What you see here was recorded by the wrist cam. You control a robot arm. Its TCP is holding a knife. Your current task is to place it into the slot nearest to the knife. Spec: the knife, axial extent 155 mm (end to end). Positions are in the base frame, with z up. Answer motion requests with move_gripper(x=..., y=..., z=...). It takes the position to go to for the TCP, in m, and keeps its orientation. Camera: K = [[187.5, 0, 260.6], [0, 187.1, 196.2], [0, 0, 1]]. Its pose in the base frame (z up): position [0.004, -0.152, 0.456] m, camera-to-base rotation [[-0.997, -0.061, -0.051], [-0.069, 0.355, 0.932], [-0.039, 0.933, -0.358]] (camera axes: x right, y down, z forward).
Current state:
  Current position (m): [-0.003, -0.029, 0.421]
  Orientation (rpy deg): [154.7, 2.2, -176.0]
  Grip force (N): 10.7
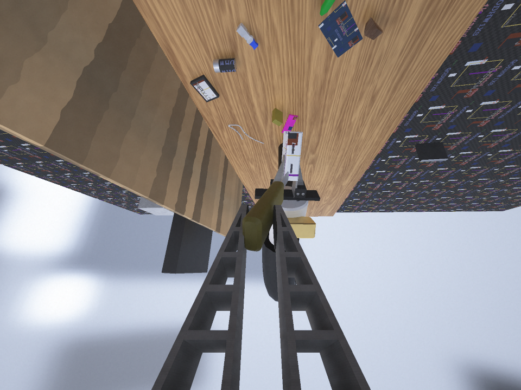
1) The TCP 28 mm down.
move_gripper(x=-0.003, y=-0.029, z=0.393)
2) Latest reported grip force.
10.7 N
